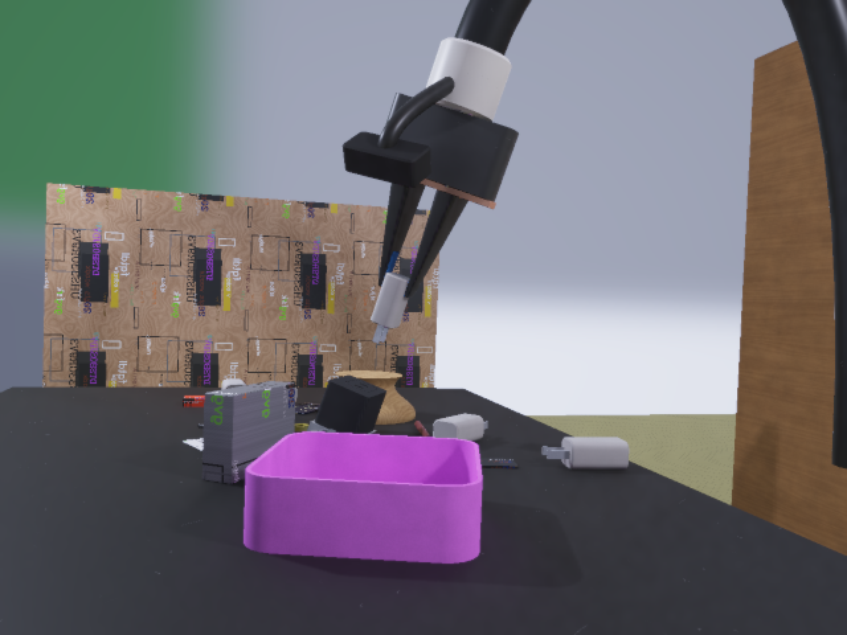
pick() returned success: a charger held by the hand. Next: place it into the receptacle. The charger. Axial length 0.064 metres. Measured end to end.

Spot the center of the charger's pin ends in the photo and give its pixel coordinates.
(378, 342)

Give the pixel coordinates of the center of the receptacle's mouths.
(361, 385)

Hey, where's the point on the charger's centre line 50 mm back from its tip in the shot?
(395, 291)

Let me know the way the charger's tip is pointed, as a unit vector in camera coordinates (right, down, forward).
[-0.33, 0.93, 0.18]

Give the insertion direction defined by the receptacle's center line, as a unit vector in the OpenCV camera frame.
[-0.33, 0.94, 0.12]

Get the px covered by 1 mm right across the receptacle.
1.1

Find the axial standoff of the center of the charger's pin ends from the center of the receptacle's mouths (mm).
43.7 mm

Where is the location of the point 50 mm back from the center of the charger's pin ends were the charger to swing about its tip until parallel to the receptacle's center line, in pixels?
(396, 290)

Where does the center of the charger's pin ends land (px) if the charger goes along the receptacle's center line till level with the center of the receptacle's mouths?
(362, 386)

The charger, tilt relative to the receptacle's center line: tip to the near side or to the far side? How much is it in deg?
Far side, 3°

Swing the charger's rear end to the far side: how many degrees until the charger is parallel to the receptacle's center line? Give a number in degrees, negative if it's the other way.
3

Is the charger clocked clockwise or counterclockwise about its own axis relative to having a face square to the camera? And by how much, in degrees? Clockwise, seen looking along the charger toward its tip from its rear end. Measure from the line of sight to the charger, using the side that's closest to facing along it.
Hard to tell from this view: somewhere between 32° clockwise and 8° counterclockwise. I'd look again from closer, or from another side.

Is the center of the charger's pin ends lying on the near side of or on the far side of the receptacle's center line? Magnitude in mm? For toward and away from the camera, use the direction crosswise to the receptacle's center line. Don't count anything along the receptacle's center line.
Unclear from this view: probably between 15.0 mm to the near side and 7.0 mm to the far side. I'd look again from closer, or from another side.

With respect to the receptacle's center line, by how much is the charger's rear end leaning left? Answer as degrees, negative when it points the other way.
0

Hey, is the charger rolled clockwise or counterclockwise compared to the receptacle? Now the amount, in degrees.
Unclear from this view: somewhere between 11° clockwise and 30° counterclockwise. I'd look again from closer, or from another side.
